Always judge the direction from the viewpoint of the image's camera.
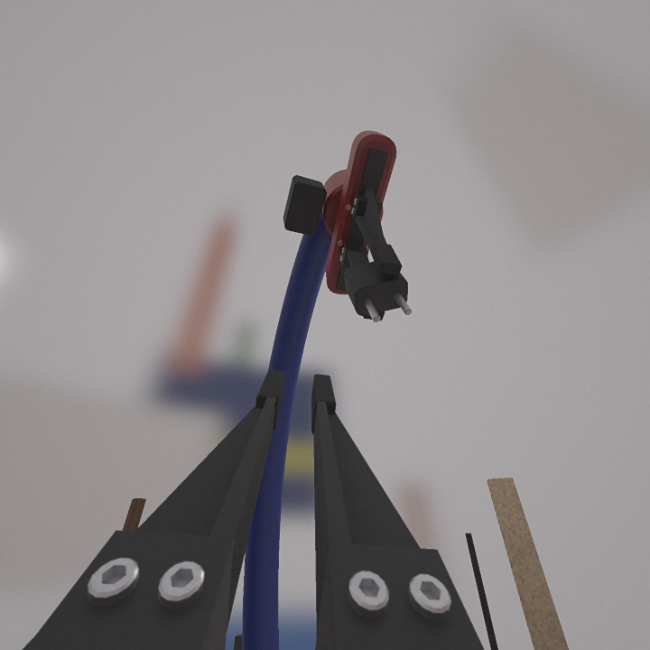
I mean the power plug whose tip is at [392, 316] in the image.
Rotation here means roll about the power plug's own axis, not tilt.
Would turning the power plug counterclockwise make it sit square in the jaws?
No

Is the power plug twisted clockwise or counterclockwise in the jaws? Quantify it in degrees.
Counterclockwise, 19°
